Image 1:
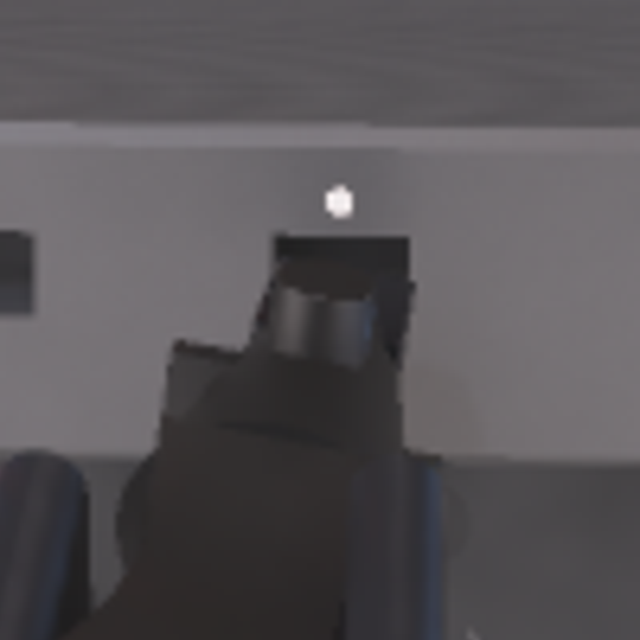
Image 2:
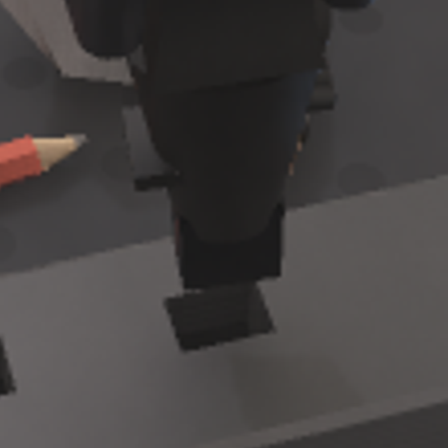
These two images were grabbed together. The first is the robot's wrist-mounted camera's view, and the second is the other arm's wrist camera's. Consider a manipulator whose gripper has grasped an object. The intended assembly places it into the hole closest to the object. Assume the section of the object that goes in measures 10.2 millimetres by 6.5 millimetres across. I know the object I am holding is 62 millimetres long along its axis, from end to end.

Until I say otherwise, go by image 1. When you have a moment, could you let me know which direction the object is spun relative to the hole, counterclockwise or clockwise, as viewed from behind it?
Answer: Clockwise
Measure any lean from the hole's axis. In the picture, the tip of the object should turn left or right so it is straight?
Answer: left
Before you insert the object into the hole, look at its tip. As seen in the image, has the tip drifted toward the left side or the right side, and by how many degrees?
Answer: The right side, 5 degrees
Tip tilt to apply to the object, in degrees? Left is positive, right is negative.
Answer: +5°
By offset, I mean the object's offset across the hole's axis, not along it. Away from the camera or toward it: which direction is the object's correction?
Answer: Away from the camera.
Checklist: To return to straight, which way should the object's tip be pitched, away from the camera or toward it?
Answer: The tip should be pitched 3° toward the camera.
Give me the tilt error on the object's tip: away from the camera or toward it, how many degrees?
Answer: Away from the camera, 3°
